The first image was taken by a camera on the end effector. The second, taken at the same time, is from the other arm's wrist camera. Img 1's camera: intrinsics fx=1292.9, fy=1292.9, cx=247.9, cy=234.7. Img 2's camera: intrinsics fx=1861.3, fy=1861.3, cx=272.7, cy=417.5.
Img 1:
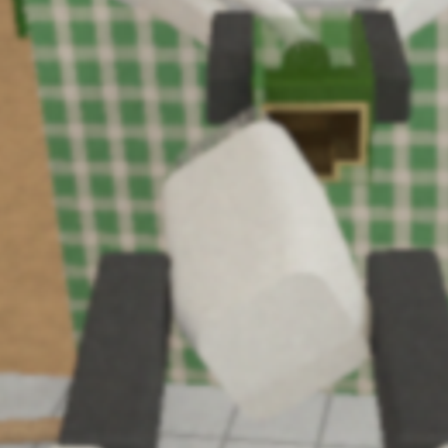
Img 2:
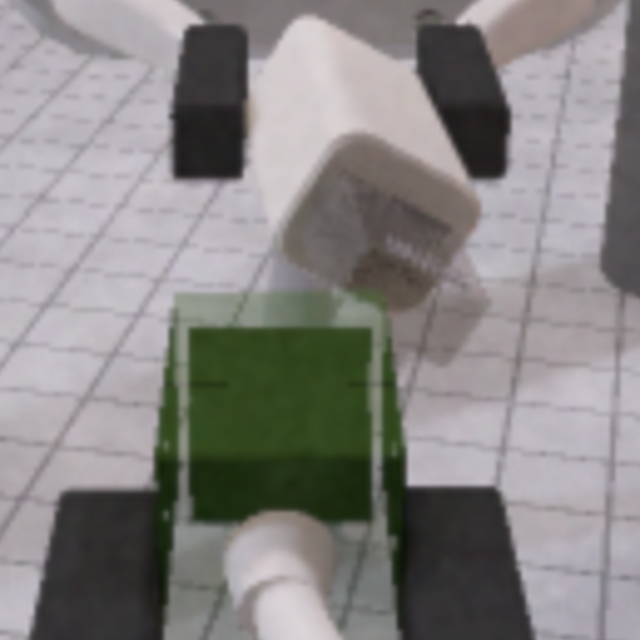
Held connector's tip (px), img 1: (231, 150)
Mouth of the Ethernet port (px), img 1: (313, 135)
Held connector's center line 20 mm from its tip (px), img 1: (248, 213)
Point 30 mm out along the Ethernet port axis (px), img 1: (322, 248)
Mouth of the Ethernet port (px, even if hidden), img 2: (279, 380)
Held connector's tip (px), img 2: (409, 309)
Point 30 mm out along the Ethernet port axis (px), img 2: (279, 236)
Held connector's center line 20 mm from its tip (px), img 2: (369, 204)
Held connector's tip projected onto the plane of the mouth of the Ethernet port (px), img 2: (416, 355)
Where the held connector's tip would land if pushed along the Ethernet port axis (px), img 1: (233, 122)
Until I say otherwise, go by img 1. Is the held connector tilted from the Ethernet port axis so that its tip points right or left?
Left
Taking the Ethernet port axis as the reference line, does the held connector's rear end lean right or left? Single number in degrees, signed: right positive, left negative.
6.4
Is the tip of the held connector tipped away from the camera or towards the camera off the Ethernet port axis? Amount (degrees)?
4.2° away
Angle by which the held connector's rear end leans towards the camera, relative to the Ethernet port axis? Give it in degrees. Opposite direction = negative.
4.2
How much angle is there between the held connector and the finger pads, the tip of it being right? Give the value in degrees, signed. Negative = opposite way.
-6.3
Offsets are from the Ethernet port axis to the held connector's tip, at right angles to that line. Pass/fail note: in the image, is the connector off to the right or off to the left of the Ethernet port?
Off to the left
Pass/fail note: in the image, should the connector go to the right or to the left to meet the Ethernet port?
To the right
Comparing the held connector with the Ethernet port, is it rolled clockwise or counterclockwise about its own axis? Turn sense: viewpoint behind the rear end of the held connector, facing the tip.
Counterclockwise
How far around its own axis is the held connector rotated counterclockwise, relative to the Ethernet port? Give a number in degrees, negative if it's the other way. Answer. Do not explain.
31.1
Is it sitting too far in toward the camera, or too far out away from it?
Too far in toward the camera
